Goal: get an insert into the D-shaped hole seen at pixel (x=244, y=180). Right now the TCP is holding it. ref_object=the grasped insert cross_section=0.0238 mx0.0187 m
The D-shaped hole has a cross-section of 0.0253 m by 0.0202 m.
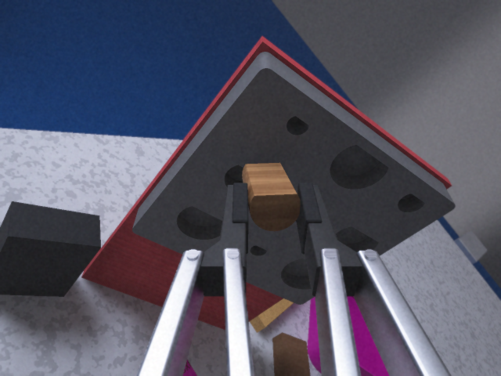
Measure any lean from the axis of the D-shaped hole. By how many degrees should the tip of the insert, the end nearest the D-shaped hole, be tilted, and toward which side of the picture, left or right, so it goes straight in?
5.7° to the right

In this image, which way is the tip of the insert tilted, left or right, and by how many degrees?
Left, 5.7 degrees

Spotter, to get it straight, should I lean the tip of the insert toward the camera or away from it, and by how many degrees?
Toward the camera, 19.9°

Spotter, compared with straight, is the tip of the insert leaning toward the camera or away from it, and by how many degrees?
Away from the camera, 19.9°

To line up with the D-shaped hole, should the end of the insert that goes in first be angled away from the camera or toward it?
toward

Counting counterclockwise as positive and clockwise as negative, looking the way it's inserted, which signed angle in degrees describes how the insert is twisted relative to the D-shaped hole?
36.3°

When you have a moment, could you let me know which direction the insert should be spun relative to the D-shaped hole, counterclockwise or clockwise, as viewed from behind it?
Clockwise

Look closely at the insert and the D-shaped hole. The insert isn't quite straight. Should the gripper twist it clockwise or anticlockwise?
clockwise

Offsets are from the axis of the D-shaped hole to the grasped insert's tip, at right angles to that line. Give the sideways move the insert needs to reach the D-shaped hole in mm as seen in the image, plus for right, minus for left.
-11 mm

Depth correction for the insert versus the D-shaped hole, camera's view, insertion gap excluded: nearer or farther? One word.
farther
